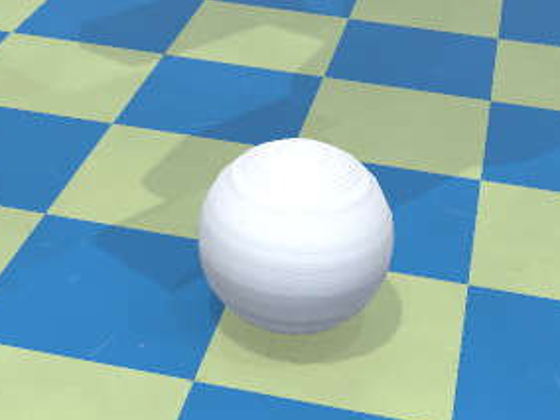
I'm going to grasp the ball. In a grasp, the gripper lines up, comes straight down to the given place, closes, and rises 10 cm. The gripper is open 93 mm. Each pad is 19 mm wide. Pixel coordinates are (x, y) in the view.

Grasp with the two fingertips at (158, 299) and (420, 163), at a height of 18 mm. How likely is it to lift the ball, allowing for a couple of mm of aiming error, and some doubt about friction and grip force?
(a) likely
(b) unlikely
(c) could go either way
a
